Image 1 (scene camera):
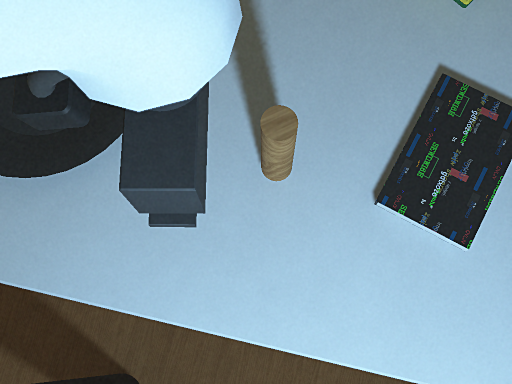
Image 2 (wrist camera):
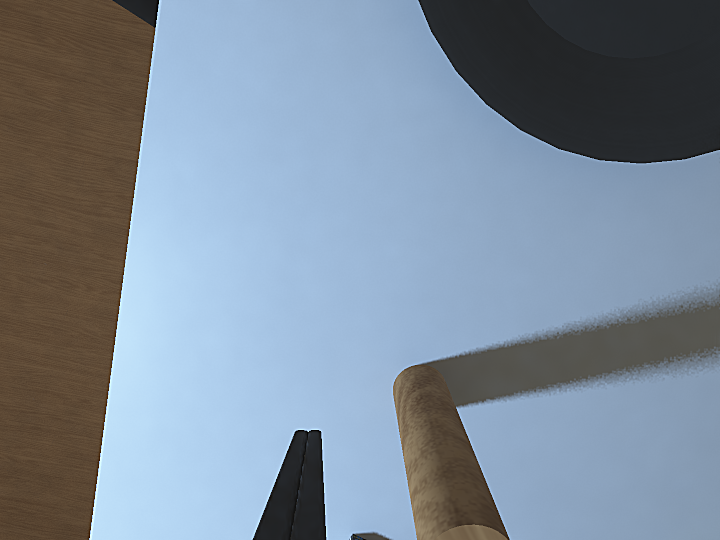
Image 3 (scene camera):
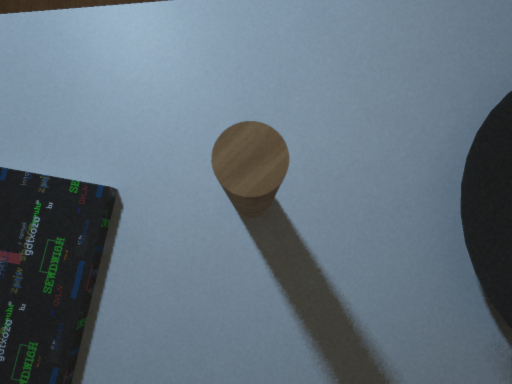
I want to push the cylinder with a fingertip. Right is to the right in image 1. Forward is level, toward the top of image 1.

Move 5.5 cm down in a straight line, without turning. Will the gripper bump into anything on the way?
No
